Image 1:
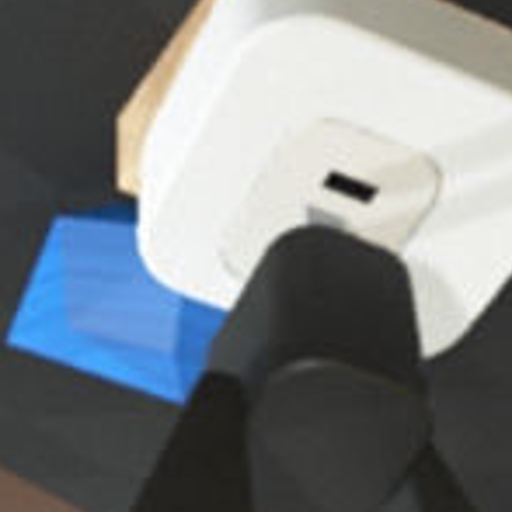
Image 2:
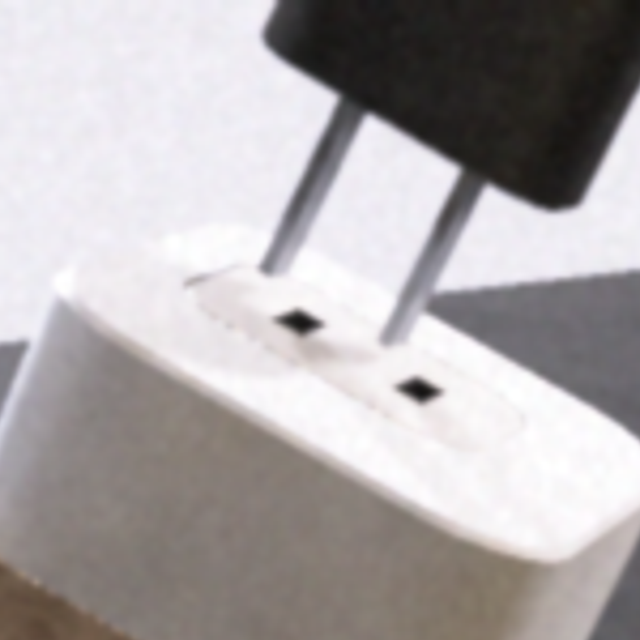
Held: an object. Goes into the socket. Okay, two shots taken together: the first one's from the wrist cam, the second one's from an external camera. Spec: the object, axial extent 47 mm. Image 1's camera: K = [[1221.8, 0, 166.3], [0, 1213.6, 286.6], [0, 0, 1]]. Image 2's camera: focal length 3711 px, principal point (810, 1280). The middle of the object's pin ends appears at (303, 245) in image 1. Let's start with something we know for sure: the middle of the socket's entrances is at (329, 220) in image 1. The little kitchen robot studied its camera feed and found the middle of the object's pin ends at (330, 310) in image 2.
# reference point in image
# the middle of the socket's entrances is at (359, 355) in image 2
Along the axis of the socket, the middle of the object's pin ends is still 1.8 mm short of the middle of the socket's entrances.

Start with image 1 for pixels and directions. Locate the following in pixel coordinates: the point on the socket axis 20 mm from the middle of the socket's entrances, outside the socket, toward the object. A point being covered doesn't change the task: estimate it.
(342, 305)
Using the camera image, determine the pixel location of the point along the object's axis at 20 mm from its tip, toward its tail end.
(305, 327)
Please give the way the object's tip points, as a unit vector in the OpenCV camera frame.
[0.07, -0.58, 0.81]
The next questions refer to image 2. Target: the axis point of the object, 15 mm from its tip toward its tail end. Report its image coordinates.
(402, 163)
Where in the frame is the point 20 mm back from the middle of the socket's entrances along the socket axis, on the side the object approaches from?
(448, 157)
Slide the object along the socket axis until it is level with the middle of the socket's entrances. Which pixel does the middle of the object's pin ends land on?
(323, 328)
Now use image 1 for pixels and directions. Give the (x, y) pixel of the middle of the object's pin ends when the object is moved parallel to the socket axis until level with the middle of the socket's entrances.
(302, 238)
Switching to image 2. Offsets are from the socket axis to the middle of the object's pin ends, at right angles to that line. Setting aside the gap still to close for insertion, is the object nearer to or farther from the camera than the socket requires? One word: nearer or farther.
farther
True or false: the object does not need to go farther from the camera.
True
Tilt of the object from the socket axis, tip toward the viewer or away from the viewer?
toward
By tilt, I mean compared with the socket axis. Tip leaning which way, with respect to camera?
Toward the camera.
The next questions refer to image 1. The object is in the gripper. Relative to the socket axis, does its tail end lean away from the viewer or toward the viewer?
toward
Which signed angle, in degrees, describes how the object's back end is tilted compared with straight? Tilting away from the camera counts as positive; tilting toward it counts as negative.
-4°
